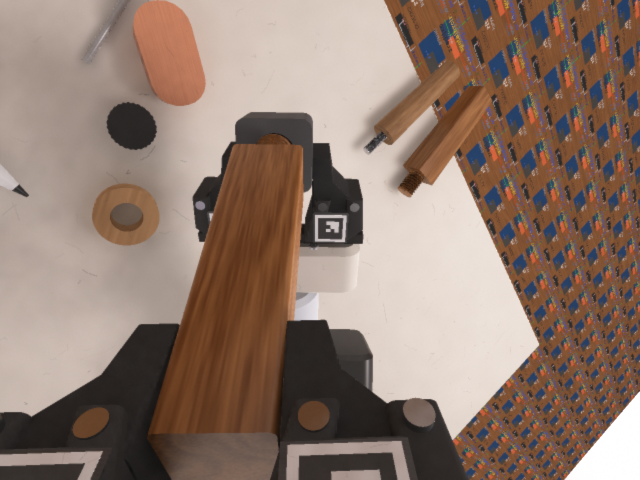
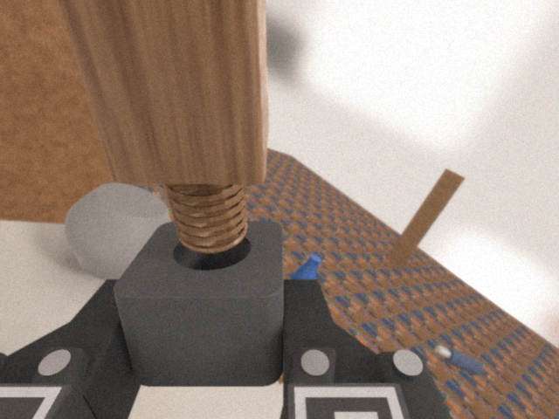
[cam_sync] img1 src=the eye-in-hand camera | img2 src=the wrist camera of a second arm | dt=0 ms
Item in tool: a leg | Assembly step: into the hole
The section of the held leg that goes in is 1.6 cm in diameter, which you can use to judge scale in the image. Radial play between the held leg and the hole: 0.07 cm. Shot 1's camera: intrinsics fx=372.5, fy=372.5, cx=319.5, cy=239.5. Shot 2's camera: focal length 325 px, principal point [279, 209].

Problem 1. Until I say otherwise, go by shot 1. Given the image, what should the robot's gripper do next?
Swing the leg's tail end 14° toward the top of the picture, pivoting on its tip. Move the leg 1.9 mm toward the bottom of the picture. Then push it straight in.
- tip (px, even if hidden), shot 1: [274, 151]
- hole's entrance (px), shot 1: [274, 154]
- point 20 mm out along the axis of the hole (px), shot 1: [269, 165]
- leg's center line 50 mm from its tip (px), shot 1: [261, 222]
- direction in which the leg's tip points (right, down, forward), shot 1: [-0.02, -0.62, 0.78]
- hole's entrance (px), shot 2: [212, 248]
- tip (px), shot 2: [213, 230]
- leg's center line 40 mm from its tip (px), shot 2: [185, 33]
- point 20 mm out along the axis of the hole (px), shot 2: [204, 162]
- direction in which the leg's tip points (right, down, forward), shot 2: [-0.02, 0.79, 0.61]
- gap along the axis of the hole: 3.6 mm
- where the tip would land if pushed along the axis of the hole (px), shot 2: [214, 244]
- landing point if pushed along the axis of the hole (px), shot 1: [274, 149]
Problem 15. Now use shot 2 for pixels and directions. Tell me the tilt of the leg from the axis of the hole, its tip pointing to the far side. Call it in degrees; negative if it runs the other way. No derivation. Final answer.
14
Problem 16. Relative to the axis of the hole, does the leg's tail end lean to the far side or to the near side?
near side
